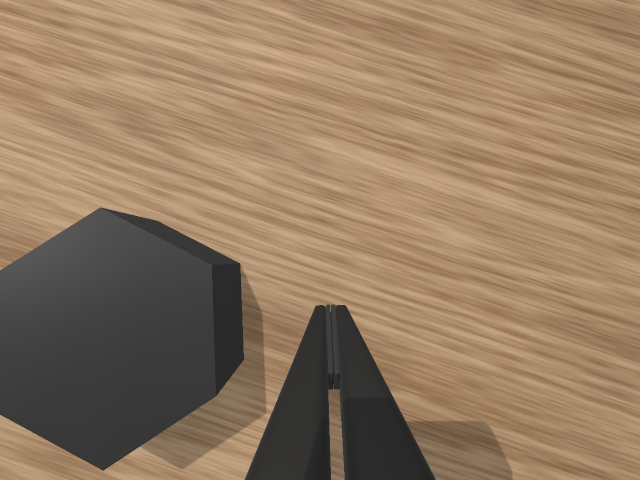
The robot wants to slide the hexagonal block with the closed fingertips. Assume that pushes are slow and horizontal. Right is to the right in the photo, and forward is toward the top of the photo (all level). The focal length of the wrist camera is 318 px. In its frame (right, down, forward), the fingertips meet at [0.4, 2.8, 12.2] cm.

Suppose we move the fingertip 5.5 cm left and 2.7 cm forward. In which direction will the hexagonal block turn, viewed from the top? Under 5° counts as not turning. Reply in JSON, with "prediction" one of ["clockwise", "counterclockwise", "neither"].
{"prediction": "counterclockwise"}

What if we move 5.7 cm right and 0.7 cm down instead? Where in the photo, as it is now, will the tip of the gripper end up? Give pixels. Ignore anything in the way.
[470, 309]

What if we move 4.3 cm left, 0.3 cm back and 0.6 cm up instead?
[212, 325]

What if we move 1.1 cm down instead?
[329, 308]

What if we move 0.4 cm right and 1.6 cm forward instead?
[342, 270]
